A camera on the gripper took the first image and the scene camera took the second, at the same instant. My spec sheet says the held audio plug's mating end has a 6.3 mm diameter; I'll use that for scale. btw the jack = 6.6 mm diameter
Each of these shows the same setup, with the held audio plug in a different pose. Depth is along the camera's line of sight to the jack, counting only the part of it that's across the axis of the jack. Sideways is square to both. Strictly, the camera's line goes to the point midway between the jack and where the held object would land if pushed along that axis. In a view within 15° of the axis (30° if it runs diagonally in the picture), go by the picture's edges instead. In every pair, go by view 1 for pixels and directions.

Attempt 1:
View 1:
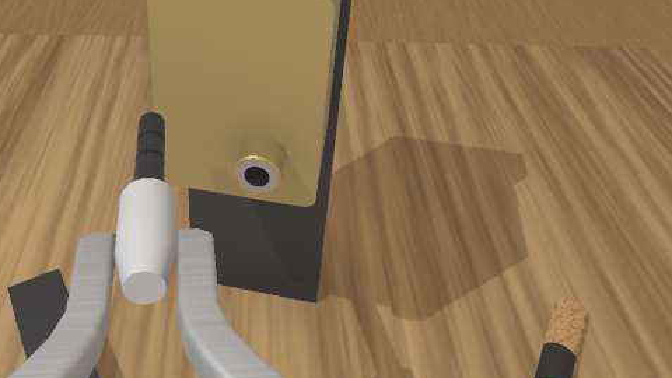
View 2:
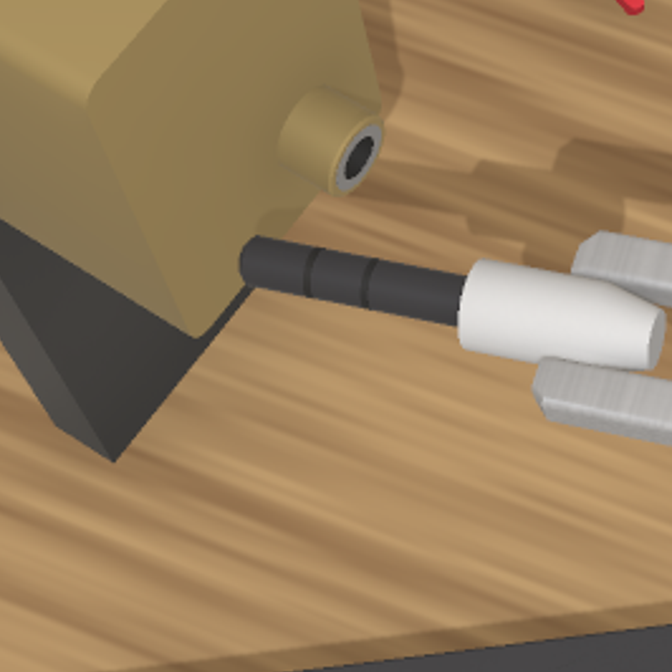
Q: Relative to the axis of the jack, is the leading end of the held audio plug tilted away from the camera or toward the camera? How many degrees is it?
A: Away, 12 degrees
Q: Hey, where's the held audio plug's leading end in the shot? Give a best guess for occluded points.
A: (151, 121)

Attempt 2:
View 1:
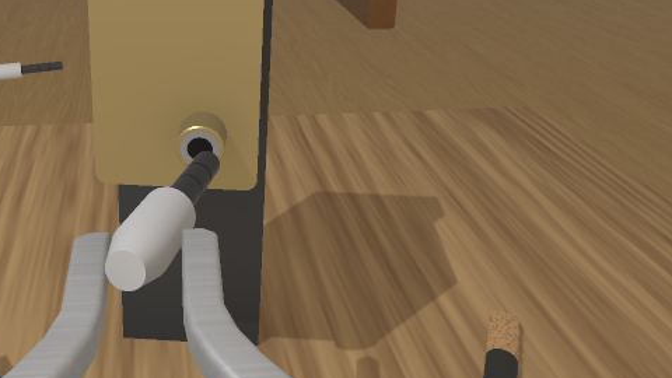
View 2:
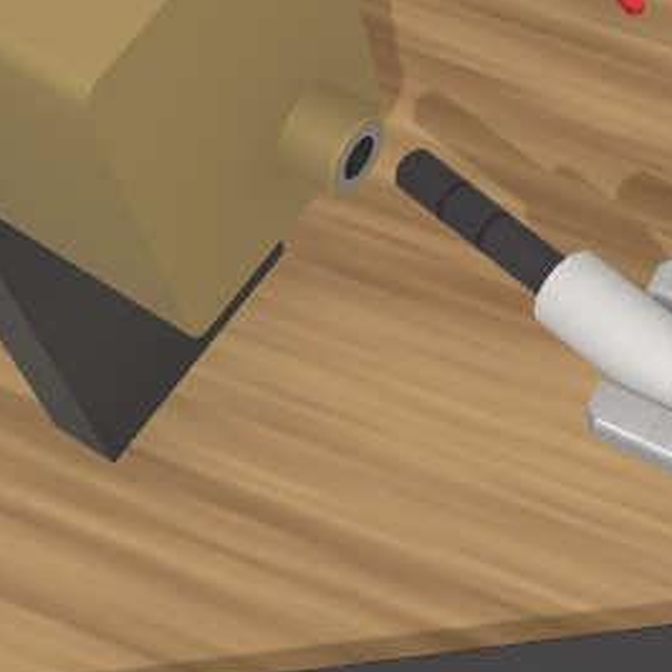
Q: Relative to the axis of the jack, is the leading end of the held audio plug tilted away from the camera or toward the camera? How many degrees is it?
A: Away, 6 degrees
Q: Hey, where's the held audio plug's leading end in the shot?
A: (208, 162)

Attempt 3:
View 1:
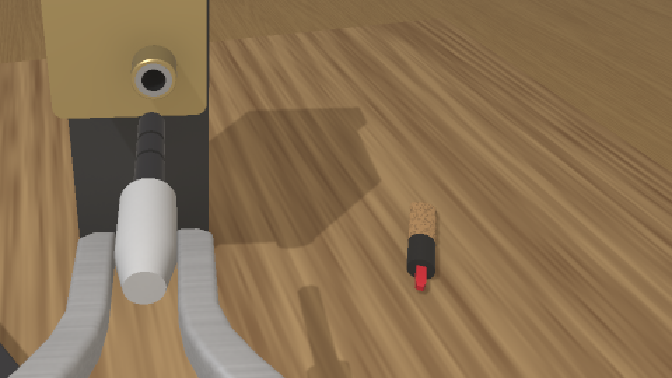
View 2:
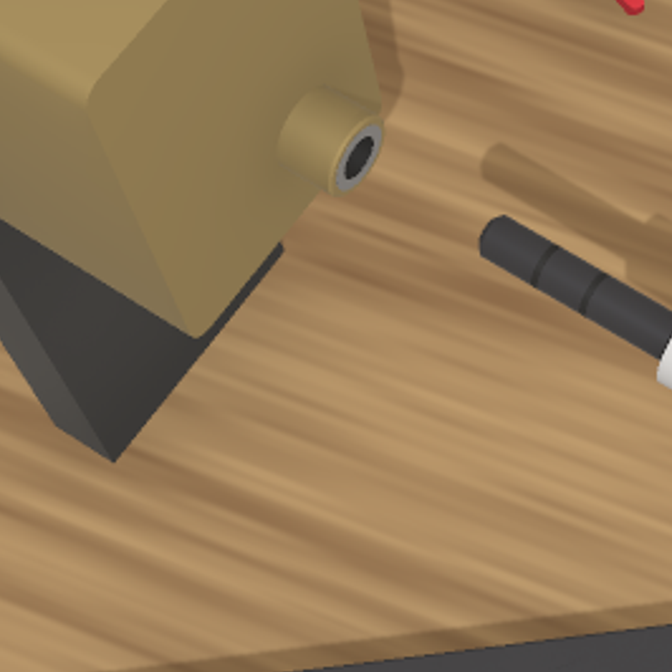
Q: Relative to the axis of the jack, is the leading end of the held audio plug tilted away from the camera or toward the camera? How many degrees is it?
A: 0 degrees
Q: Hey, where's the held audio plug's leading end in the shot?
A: (151, 121)

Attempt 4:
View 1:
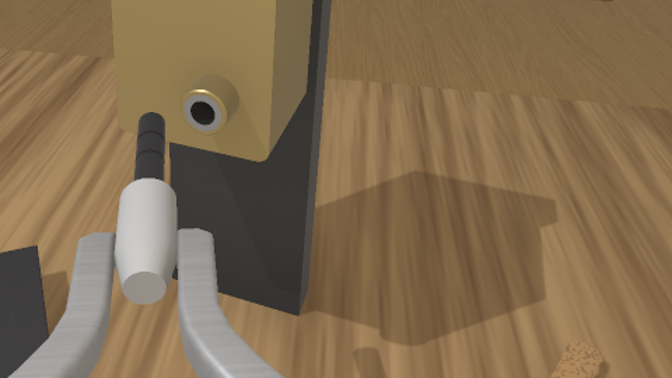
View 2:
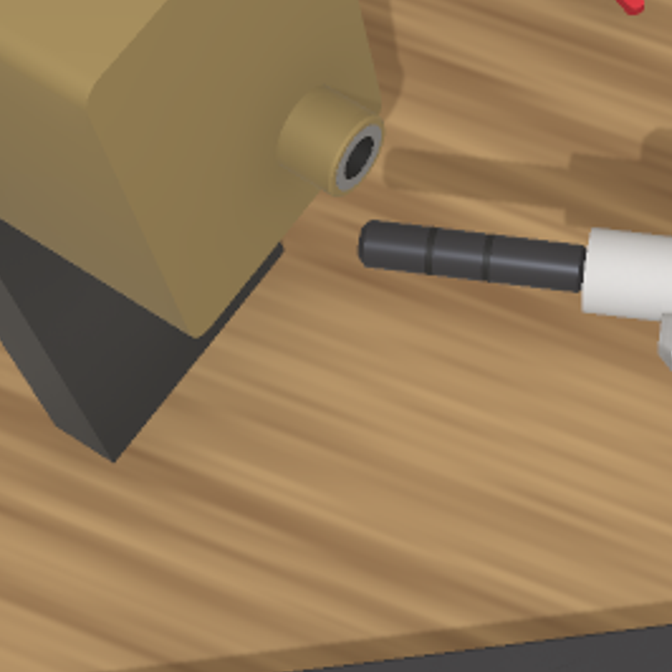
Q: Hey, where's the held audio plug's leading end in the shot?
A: (151, 121)
